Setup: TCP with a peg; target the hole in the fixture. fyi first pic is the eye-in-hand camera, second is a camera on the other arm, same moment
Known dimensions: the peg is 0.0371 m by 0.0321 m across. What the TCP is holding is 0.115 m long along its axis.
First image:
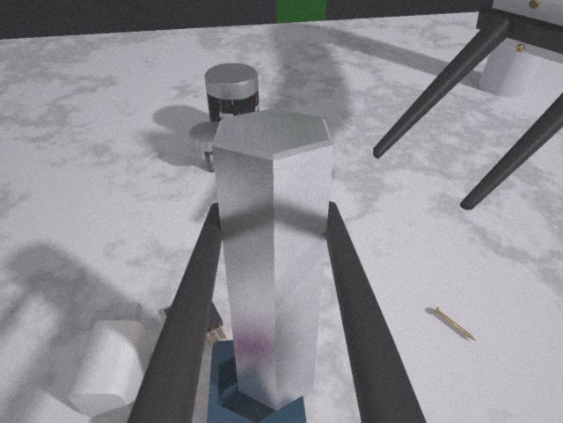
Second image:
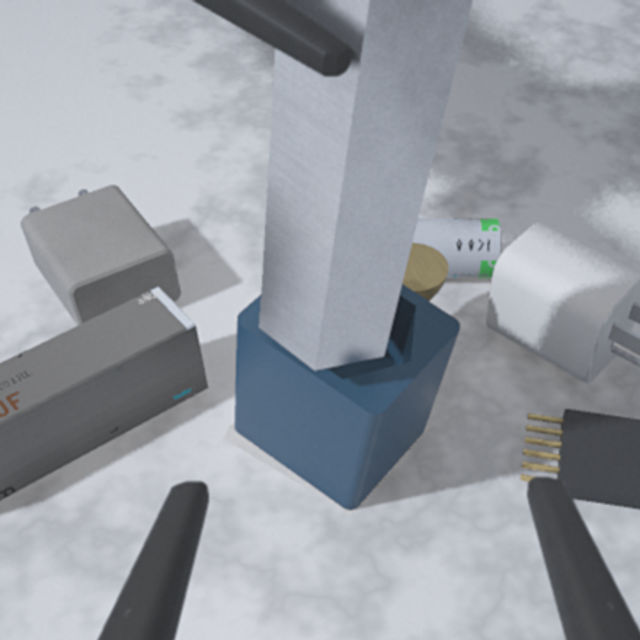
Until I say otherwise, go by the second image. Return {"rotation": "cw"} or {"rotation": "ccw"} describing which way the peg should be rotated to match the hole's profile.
{"rotation": "ccw"}

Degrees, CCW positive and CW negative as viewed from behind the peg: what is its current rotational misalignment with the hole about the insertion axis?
-4°

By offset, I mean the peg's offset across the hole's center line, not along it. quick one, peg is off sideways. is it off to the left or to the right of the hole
to the left

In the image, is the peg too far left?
Yes

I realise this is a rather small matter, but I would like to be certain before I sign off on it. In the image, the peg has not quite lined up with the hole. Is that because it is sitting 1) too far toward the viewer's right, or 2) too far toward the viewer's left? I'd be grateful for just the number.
2

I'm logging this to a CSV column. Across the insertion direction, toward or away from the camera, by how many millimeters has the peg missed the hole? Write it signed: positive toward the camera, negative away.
7.4

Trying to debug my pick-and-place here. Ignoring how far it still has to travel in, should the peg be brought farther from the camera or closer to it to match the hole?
Farther

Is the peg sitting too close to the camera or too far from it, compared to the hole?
Too close
